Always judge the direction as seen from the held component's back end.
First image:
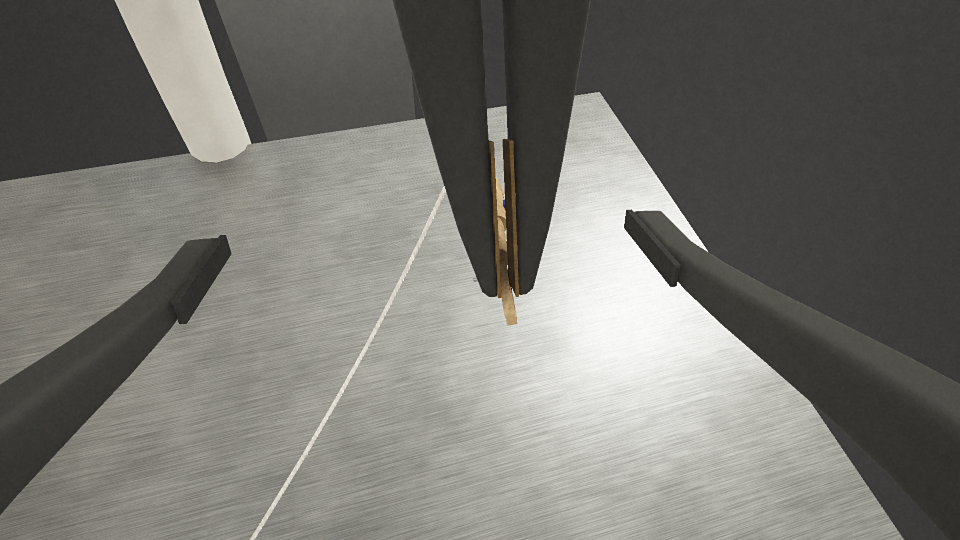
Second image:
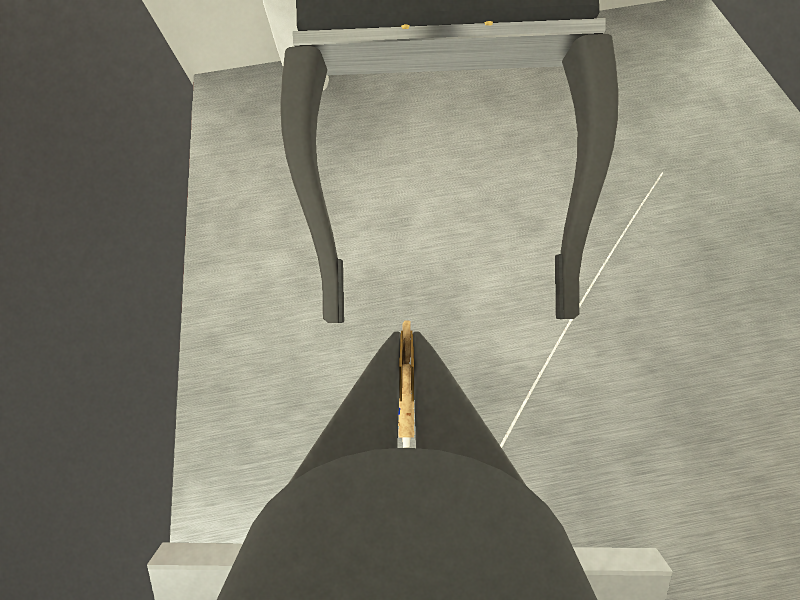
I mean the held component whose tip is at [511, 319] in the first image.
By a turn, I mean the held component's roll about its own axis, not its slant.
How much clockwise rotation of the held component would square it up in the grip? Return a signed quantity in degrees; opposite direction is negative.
-11
